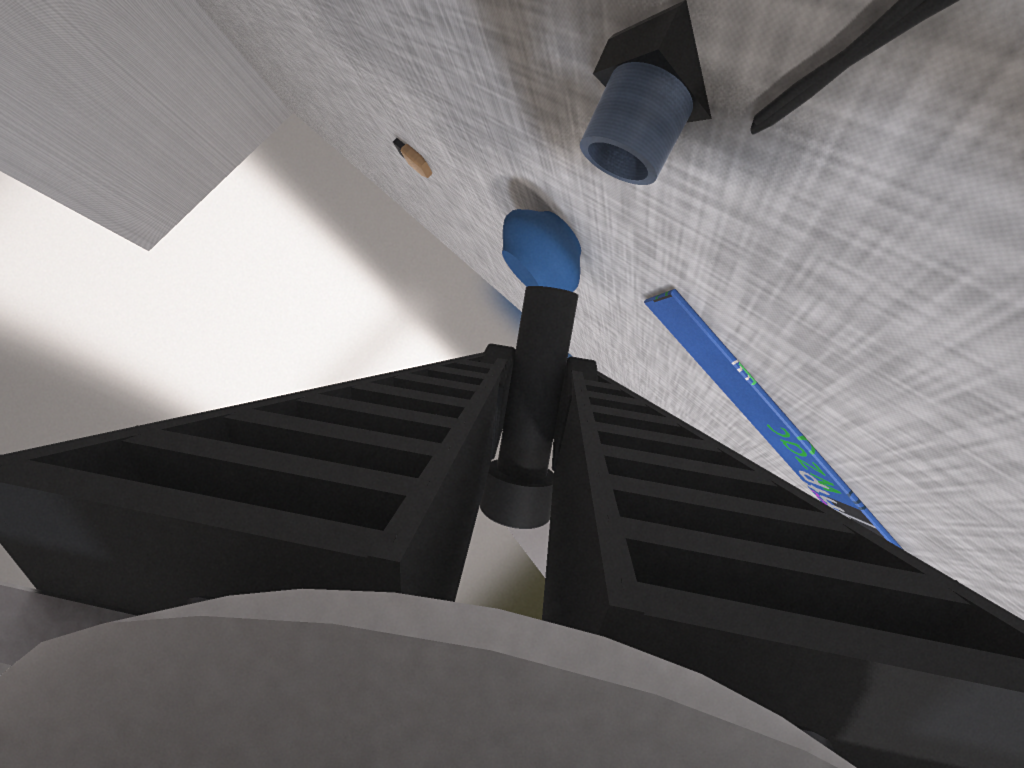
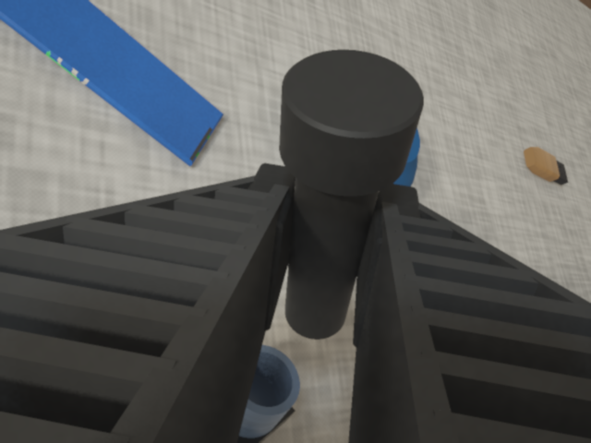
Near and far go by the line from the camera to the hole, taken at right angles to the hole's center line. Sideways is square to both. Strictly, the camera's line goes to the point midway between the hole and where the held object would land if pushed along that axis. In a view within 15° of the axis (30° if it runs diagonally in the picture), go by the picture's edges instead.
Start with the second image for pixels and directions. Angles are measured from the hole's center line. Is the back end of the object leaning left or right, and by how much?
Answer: Left, 13°
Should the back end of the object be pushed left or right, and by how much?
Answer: Right, 13°
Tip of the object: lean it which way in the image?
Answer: Left
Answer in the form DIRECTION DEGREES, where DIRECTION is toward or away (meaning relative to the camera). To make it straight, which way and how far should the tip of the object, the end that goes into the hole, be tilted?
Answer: toward 13
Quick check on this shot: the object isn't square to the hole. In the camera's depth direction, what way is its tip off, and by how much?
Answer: Away from the camera, 13°
